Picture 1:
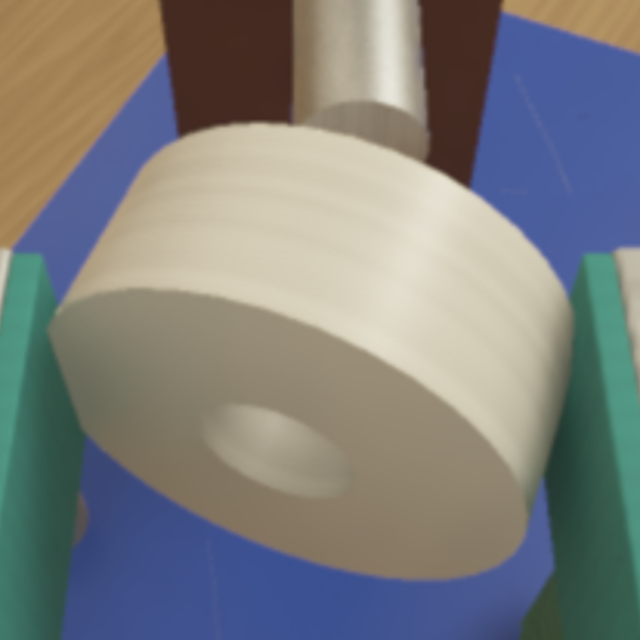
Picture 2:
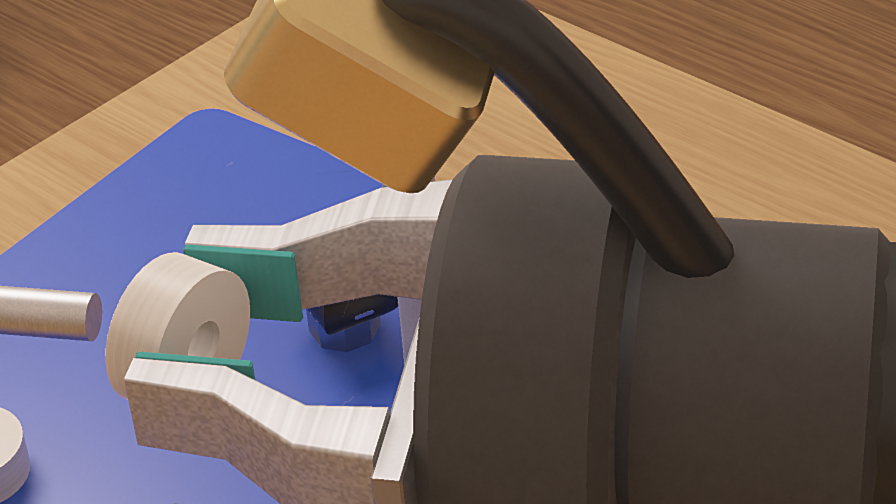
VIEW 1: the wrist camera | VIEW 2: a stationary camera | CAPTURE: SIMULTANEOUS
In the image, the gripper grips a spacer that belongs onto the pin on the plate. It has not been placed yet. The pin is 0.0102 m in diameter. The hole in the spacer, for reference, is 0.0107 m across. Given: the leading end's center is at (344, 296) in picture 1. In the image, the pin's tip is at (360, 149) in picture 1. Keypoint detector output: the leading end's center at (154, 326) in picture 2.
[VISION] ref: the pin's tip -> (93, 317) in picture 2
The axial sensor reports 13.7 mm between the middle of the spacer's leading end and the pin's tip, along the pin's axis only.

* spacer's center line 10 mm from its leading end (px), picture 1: (292, 415)
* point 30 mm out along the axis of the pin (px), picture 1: (371, 515)
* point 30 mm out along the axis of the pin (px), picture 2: (231, 328)
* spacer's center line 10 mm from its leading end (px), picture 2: (192, 341)
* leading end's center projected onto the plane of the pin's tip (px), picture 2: (91, 321)
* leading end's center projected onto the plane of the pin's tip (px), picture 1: (342, 148)
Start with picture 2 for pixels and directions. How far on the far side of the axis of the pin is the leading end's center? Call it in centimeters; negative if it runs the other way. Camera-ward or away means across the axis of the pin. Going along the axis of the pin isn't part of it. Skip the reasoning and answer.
-0.11
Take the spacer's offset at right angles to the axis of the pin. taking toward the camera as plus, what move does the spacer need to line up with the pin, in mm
-1.1 mm
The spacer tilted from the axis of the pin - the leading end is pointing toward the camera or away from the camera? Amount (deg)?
away, 15°
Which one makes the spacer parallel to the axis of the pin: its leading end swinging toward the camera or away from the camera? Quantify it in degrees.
toward, 15°
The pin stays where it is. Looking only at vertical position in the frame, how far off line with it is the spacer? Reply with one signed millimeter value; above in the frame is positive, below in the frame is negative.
-0.9 mm
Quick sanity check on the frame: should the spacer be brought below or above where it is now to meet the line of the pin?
Above
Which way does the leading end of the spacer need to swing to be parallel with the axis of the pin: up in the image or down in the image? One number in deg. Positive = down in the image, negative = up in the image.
+14
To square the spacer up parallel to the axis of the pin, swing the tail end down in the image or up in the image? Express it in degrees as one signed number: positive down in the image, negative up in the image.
-14
